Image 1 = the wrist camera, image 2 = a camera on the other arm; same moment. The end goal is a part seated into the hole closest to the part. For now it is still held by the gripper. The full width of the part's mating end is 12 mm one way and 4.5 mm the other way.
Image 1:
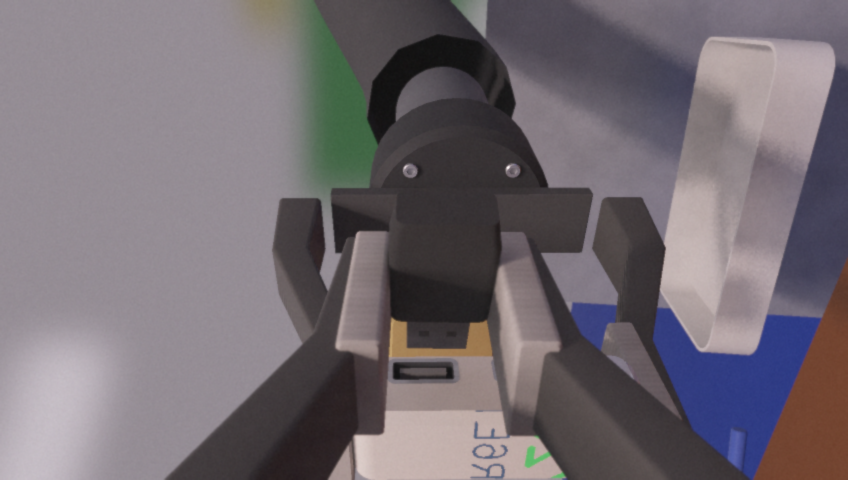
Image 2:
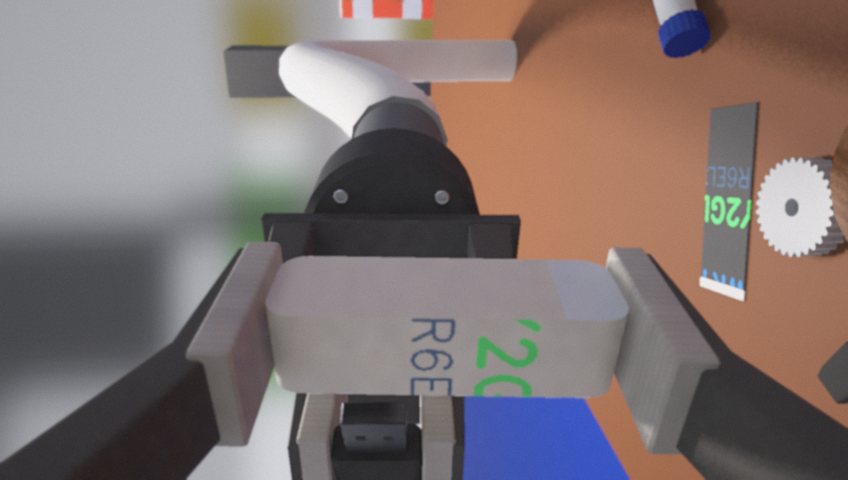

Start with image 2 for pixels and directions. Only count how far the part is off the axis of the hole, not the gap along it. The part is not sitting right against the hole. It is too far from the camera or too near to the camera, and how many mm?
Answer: Too near to the camera, by 2.2 mm.
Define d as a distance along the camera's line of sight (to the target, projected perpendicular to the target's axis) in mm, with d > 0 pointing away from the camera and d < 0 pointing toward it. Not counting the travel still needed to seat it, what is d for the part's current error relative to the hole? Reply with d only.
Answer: -2.2
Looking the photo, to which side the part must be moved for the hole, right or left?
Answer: Left
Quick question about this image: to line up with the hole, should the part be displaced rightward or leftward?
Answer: It should be displaced leftward.
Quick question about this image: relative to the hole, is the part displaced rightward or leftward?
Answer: It's displaced rightward.
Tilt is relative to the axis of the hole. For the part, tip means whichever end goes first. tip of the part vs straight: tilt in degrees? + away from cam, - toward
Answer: -16°
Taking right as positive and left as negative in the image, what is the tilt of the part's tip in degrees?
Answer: -2°
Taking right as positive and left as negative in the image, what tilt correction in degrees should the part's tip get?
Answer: 2°
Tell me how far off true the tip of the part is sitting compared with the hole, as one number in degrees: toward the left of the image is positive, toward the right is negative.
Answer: 2°
